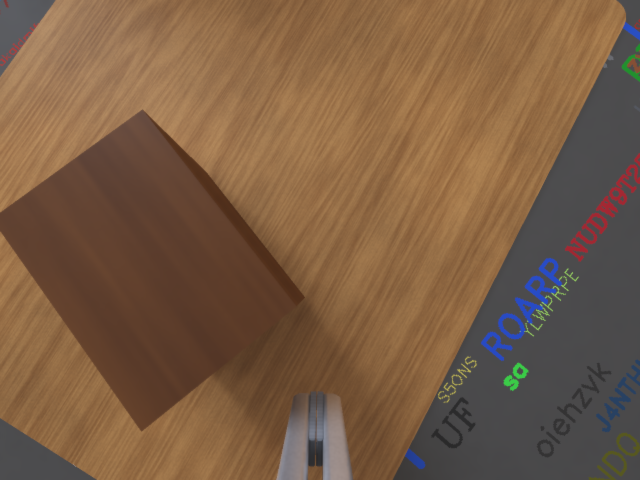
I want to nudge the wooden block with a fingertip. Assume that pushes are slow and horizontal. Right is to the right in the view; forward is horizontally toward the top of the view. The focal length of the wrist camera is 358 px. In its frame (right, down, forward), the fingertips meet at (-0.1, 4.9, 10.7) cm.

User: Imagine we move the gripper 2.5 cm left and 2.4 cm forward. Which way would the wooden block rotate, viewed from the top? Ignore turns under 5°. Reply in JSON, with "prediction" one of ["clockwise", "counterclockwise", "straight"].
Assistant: {"prediction": "straight"}

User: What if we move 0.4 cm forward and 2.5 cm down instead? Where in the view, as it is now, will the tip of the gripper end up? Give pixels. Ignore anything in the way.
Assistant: (317, 371)

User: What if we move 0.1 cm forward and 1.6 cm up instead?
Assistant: (318, 419)

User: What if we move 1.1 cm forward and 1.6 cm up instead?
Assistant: (316, 379)

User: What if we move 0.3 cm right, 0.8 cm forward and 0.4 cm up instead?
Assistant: (327, 379)
